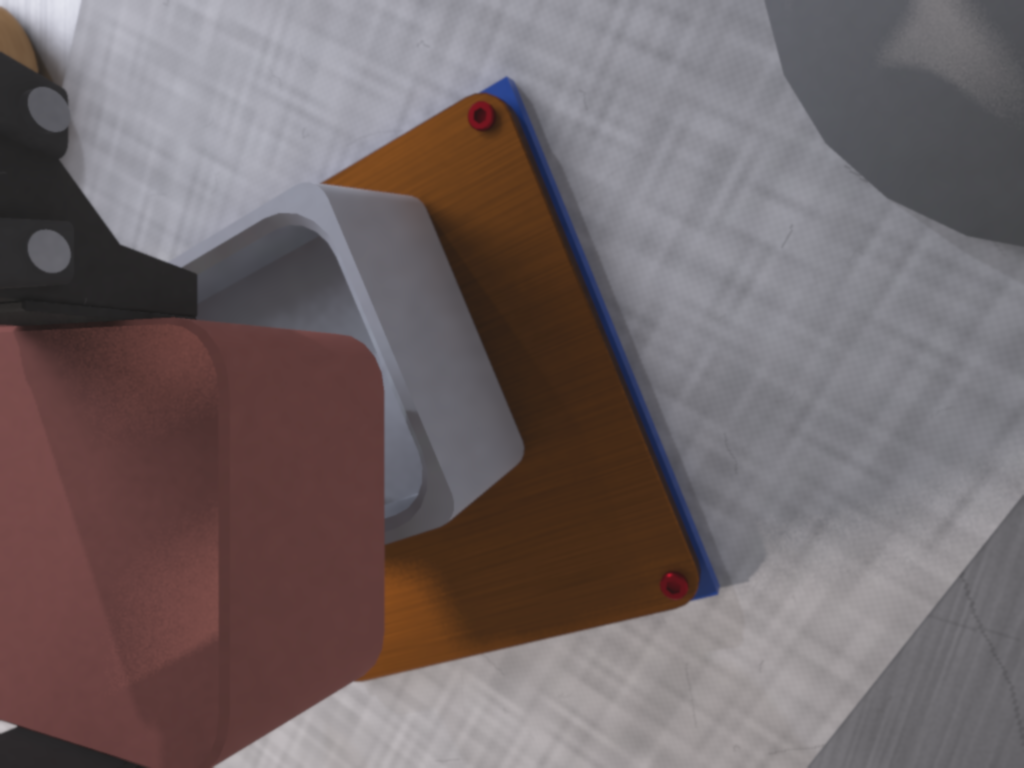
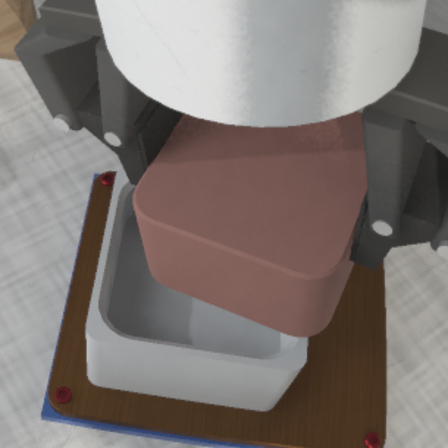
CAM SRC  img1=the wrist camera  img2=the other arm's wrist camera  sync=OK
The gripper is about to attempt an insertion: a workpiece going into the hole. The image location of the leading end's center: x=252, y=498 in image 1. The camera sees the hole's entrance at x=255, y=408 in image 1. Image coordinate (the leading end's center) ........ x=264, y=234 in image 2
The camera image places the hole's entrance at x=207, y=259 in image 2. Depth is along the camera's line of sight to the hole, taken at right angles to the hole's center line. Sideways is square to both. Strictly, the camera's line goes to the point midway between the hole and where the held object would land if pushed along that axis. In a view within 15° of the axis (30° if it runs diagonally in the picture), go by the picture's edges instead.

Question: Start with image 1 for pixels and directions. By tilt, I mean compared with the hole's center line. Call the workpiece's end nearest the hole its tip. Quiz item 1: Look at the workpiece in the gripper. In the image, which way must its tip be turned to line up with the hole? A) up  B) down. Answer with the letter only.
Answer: A
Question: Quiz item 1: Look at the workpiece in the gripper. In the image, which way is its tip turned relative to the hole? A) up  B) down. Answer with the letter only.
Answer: B
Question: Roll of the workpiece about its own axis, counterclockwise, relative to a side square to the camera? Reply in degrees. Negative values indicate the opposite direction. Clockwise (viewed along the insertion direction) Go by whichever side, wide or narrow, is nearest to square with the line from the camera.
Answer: -12.1
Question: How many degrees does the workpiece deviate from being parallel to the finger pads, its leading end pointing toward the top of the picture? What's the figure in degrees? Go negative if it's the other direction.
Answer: 0.0
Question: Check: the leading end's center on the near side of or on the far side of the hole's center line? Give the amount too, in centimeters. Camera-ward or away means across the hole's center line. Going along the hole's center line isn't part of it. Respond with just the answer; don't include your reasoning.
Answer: 0.37 cm to the near side
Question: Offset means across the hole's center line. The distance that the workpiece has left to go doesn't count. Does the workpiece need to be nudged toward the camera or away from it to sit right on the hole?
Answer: Away from it
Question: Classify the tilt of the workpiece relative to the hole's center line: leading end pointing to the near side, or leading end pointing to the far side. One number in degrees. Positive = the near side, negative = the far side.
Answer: 0.7
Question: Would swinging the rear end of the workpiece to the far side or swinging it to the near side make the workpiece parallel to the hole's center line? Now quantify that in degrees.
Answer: 0.7° to the near side
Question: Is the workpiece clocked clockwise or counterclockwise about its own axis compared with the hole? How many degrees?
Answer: 19.9° clockwise
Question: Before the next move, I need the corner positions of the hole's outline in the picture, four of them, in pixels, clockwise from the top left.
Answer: x=101, y=326, x=308, y=205, x=433, y=503, x=211, y=579
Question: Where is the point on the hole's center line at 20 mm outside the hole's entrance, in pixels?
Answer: x=171, y=434
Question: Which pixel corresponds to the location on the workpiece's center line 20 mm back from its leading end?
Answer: x=148, y=518
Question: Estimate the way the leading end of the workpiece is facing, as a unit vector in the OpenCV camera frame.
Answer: [0.42, 0.00, 0.91]
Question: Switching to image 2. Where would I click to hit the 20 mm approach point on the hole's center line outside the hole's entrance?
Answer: x=216, y=222
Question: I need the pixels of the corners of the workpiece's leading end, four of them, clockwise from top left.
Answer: x=217, y=143, x=377, y=195, x=317, y=345, x=141, y=275
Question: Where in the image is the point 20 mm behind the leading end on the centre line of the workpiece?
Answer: x=265, y=191
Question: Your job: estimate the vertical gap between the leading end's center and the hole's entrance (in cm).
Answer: 1.29
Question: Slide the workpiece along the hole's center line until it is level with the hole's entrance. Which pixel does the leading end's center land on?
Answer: x=255, y=257
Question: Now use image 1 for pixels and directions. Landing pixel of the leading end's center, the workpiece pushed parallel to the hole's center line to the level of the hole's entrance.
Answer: x=299, y=475
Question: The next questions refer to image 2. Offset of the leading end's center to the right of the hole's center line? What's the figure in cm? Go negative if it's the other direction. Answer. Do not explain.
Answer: 1.37
